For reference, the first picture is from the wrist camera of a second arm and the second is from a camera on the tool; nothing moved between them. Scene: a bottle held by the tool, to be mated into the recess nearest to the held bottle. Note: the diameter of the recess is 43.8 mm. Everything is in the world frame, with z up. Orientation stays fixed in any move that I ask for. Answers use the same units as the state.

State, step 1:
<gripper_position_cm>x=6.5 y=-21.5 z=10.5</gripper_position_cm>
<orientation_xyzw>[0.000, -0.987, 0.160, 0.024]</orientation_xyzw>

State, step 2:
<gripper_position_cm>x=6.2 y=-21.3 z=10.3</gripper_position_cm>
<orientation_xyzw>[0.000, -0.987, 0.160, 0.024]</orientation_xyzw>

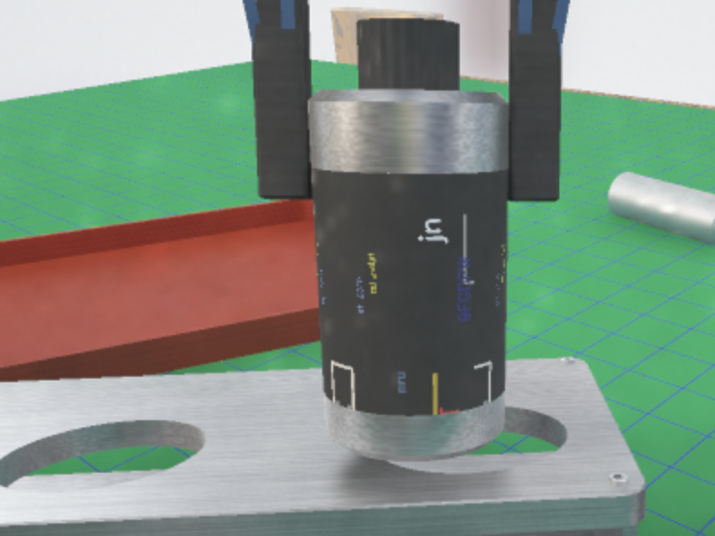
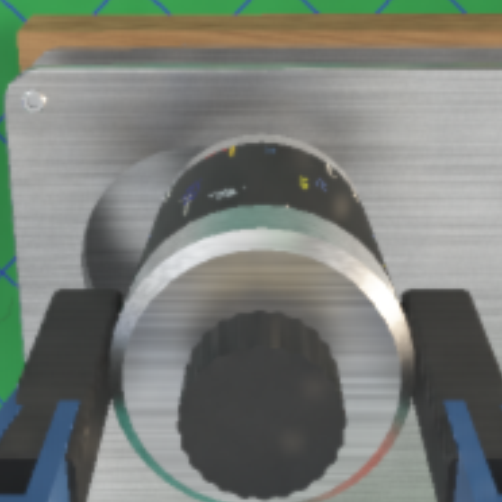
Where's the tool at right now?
x=6.2 y=-21.3 z=10.3
